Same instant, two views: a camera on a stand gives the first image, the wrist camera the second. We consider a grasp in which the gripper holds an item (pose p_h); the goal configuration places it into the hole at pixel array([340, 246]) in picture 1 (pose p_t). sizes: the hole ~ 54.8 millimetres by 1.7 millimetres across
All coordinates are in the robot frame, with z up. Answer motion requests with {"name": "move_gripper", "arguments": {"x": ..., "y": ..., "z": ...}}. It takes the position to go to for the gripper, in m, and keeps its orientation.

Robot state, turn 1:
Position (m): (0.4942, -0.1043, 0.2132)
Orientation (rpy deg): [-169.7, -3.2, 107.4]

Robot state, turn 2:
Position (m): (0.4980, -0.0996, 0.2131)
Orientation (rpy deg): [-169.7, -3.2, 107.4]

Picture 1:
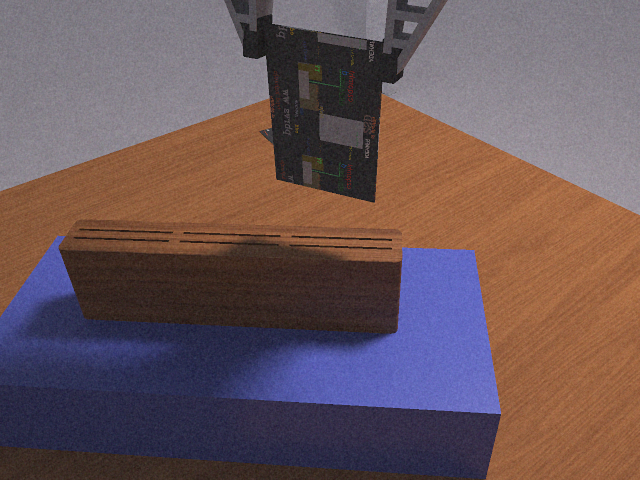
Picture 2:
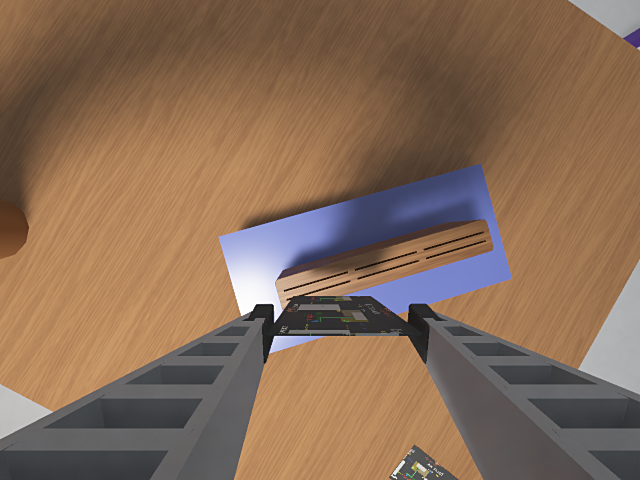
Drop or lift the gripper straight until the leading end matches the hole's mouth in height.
{"name": "move_gripper", "arguments": {"x": 0.4980, "y": -0.0996, "z": 0.1821}}
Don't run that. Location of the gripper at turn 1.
(0.4942, -0.1043, 0.2132)
